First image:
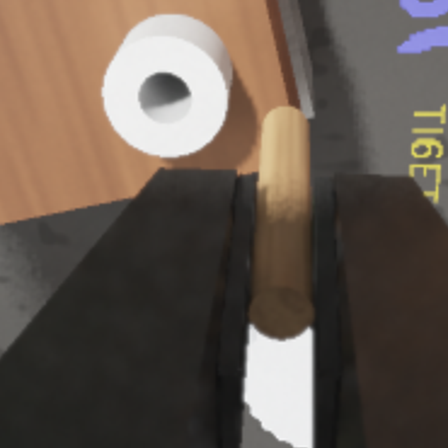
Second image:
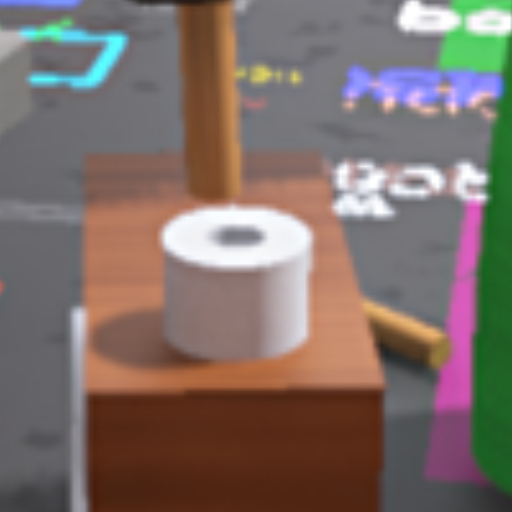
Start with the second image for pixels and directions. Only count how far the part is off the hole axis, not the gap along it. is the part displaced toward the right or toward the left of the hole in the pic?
toward the left
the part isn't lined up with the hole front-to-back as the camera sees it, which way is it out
forward, toward the camera
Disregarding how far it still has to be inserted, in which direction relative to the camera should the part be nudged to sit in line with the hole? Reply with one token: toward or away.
away
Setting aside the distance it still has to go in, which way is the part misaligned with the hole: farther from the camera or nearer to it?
Nearer
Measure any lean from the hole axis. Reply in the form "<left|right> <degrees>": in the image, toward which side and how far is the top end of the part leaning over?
left 3
